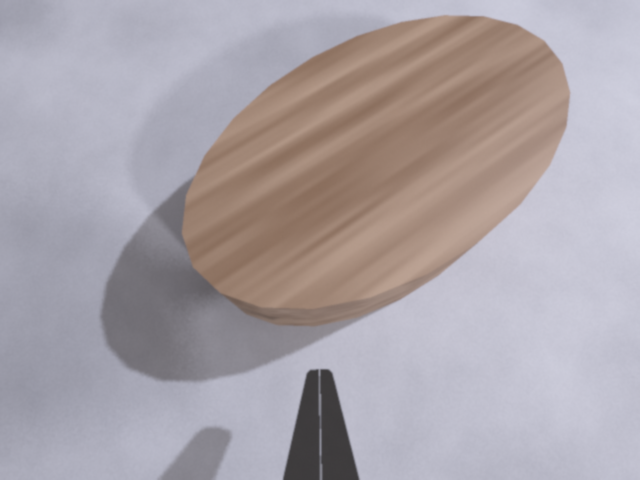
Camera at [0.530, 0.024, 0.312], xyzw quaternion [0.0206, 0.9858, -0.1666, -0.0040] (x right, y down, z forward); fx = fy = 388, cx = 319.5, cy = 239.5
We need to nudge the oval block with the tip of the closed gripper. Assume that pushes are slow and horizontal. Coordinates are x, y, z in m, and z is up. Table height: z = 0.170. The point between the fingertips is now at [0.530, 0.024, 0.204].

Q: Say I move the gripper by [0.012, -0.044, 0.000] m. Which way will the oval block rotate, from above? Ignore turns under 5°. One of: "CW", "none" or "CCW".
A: CW
